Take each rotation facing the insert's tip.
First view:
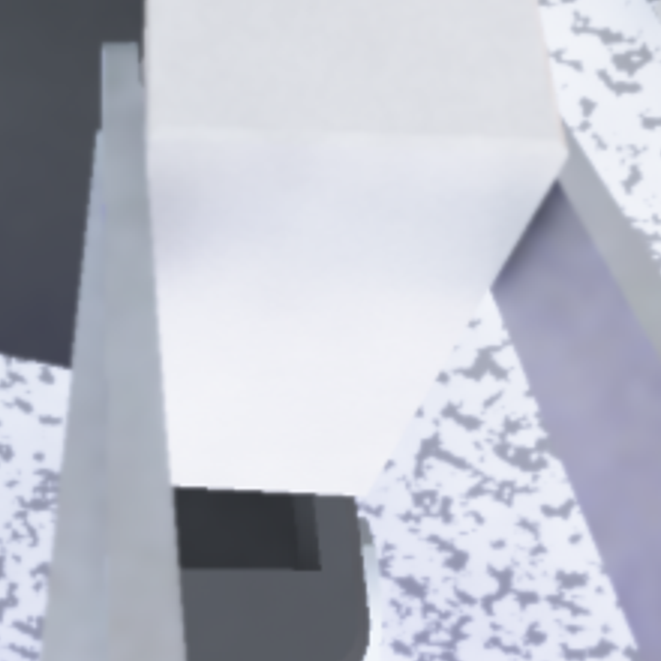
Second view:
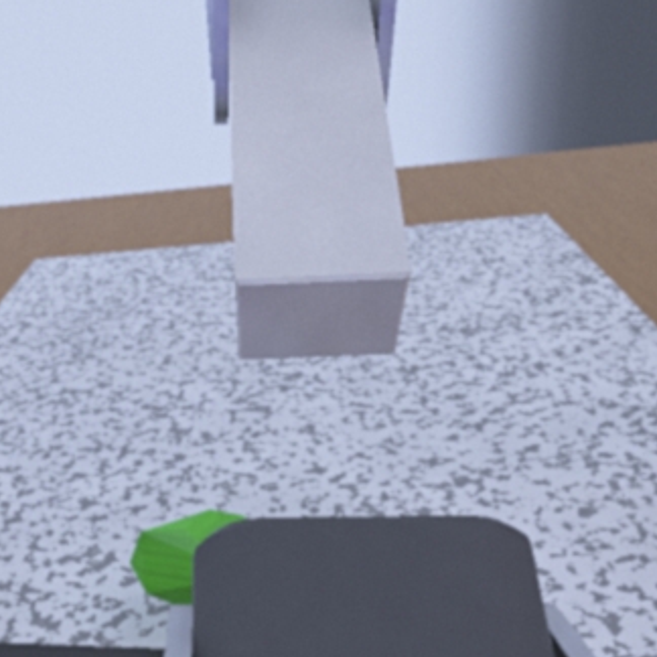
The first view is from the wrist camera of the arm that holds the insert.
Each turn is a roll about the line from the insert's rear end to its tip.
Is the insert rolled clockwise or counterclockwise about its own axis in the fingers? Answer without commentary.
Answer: counterclockwise
